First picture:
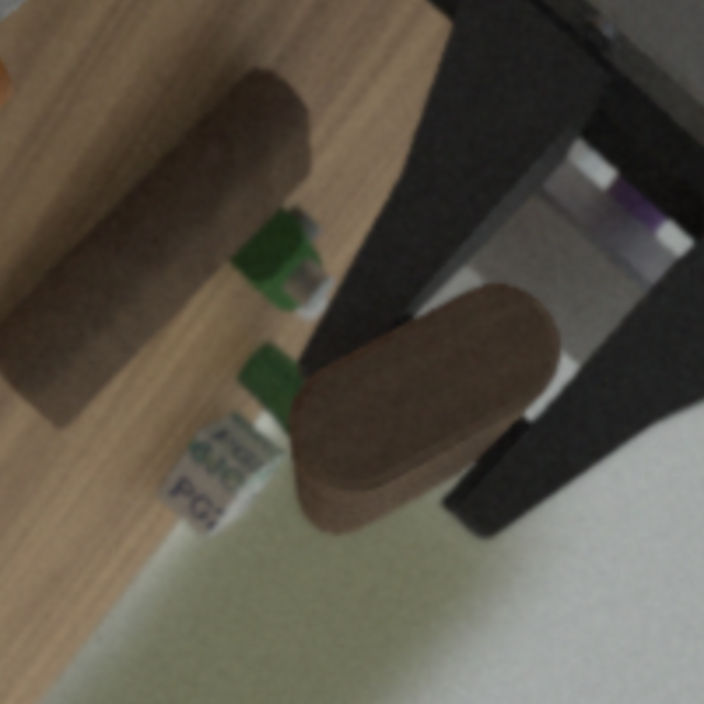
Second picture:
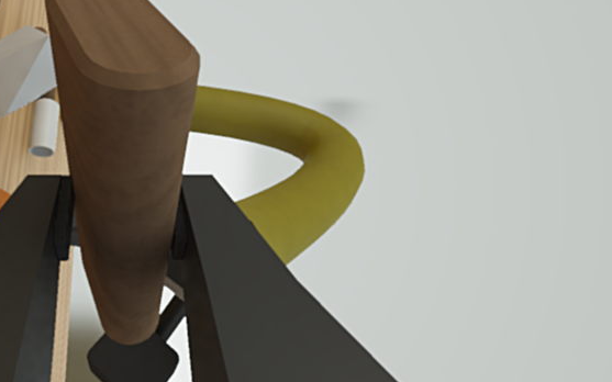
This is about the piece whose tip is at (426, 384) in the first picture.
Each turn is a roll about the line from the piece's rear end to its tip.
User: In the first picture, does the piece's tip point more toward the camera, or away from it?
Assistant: toward
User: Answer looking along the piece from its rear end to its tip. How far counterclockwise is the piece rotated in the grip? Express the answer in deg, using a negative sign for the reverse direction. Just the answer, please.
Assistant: +18
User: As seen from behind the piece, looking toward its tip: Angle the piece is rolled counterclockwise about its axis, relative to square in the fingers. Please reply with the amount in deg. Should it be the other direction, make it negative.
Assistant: +18
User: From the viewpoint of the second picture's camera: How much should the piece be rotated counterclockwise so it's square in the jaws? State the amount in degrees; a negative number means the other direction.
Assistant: -18
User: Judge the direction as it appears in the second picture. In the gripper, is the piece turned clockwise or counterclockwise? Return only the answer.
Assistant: counterclockwise
